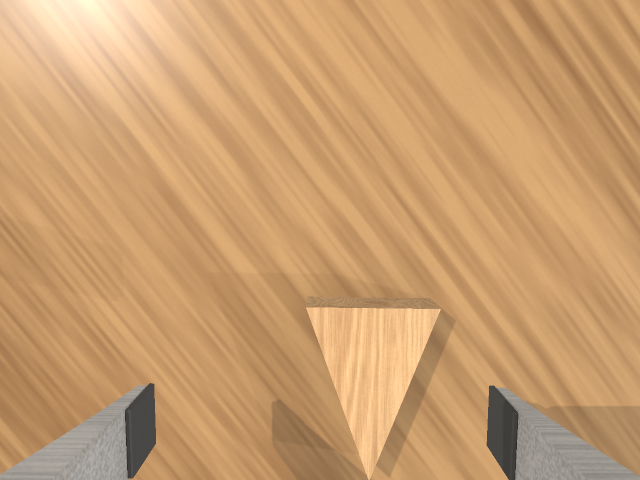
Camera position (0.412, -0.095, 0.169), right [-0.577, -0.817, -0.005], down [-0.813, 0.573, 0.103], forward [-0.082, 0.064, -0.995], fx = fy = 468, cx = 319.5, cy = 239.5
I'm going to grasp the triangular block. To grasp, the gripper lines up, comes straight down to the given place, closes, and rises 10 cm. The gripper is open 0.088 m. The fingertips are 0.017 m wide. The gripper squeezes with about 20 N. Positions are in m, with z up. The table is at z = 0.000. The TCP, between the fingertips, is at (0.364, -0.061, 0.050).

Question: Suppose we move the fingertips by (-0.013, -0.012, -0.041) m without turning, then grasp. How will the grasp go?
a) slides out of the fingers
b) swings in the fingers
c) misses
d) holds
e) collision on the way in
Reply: d

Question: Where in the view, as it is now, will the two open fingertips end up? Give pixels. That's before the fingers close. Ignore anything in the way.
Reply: (245, 368) and (495, 369)

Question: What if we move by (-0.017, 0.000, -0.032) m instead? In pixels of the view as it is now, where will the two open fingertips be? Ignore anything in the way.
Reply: (220, 408) and (482, 410)

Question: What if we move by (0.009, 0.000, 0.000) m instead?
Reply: (135, 387) and (469, 389)

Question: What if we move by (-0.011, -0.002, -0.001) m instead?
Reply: (186, 438) and (512, 440)

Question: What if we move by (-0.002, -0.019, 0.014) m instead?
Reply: (204, 403) and (580, 405)

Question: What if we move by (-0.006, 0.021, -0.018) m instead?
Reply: (133, 437) and (419, 439)
